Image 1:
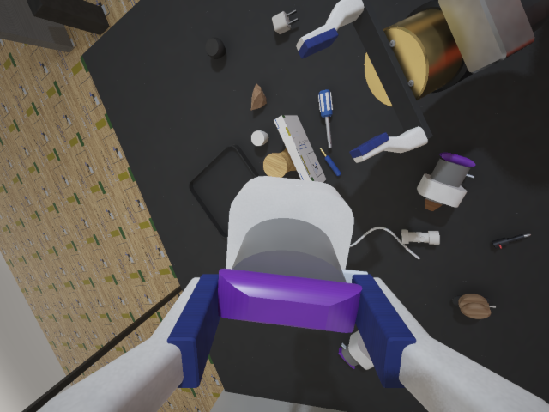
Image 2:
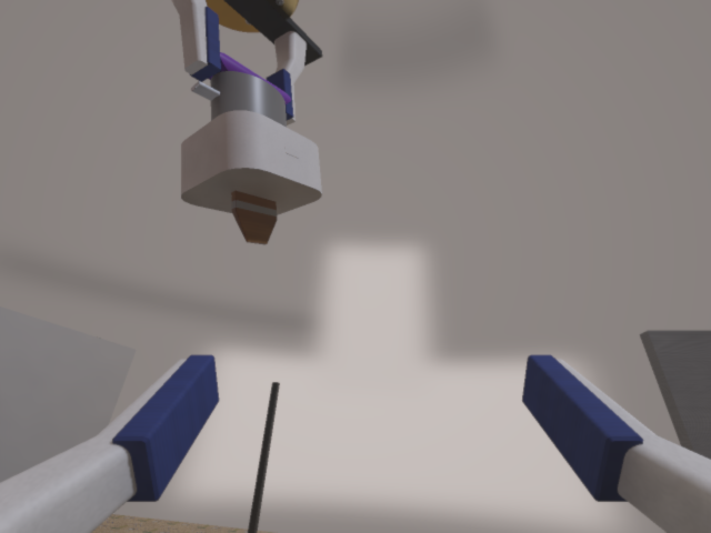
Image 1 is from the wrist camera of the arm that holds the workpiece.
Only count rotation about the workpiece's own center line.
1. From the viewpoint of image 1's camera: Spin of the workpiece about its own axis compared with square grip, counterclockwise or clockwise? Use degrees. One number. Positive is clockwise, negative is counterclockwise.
6
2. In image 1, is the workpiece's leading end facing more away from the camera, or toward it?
Away
